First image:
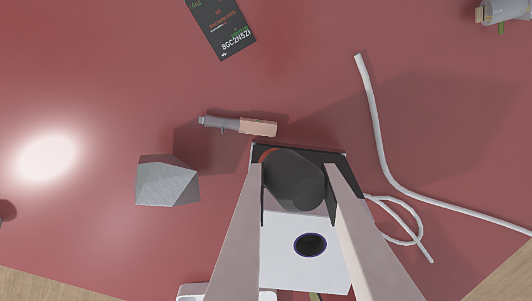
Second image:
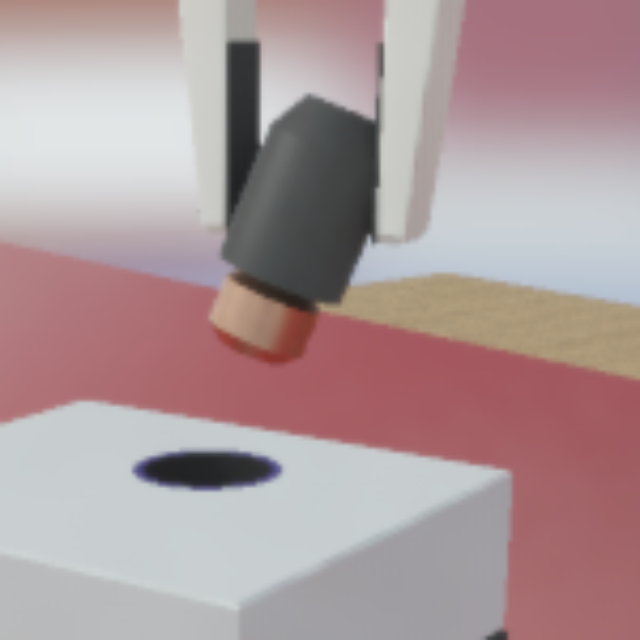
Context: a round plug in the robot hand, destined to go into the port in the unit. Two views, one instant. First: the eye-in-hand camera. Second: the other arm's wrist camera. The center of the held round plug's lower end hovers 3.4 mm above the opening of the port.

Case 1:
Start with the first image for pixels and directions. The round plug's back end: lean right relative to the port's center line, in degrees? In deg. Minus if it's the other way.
20
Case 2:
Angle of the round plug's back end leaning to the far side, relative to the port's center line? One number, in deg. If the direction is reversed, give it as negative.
-9
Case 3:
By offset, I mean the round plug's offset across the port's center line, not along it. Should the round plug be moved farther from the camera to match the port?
Yes
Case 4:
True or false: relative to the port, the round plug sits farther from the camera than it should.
False
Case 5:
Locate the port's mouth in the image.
(310, 245)
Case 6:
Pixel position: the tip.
(272, 162)
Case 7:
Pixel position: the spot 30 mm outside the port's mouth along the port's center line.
(316, 283)
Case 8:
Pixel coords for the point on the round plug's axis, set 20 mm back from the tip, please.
(286, 174)
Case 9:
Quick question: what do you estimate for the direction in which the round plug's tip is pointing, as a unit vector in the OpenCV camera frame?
[-0.32, -0.26, 0.91]
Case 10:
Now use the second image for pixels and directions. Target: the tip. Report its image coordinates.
(250, 351)
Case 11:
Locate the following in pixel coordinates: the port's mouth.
(207, 469)
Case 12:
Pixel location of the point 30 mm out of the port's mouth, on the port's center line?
(206, 261)
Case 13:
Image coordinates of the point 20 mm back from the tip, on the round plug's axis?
(292, 247)
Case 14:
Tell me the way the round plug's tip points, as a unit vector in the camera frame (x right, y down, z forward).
[-0.37, 0.87, 0.32]
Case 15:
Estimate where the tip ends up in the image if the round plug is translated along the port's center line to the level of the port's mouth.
(250, 369)
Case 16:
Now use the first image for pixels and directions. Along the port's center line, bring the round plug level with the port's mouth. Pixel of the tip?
(272, 159)
